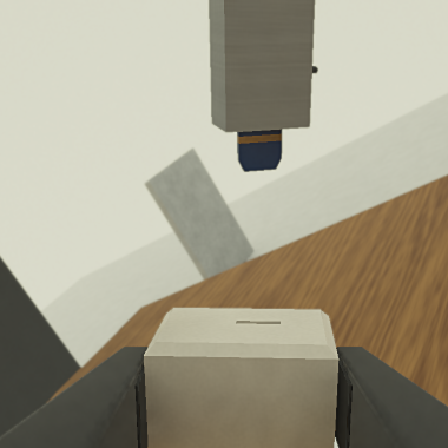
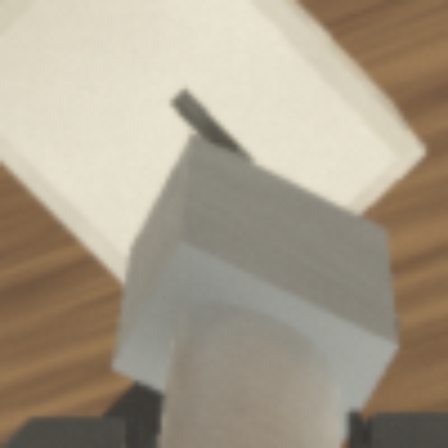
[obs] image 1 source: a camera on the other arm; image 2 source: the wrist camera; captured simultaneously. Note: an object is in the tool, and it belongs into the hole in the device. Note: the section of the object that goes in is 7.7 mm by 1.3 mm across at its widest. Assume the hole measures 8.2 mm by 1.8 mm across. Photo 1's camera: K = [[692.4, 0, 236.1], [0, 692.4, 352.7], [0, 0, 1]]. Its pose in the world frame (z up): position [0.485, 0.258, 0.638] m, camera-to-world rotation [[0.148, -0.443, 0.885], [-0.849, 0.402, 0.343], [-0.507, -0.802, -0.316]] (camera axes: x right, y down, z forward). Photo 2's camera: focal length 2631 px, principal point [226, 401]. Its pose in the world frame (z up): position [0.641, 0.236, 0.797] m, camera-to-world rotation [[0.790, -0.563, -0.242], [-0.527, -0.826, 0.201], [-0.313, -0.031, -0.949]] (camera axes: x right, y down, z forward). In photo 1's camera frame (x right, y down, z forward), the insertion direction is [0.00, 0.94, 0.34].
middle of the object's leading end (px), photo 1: [259, 170]
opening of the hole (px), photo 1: [258, 322]
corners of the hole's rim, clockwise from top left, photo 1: [236, 320], [280, 321], [280, 324], [235, 323]
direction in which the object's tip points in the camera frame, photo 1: [0.01, 0.89, 0.46]
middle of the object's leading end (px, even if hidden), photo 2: [258, 201]
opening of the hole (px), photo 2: [212, 132]
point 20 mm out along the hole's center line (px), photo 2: [233, 192]
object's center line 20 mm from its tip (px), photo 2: [256, 308]
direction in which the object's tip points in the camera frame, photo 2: [0.02, -0.40, 0.91]
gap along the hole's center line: 27.3 mm
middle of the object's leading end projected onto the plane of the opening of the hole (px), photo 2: [226, 118]
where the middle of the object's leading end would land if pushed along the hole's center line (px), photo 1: [258, 320]
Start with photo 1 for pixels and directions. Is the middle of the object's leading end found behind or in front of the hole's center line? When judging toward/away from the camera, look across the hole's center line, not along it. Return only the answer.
behind
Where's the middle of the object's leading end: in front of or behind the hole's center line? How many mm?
1.6 mm behind
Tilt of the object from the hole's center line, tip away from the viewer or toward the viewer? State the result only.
away
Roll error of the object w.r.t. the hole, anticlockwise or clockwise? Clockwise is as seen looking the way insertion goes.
anticlockwise
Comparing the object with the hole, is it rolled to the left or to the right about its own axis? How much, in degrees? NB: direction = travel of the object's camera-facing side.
20° right
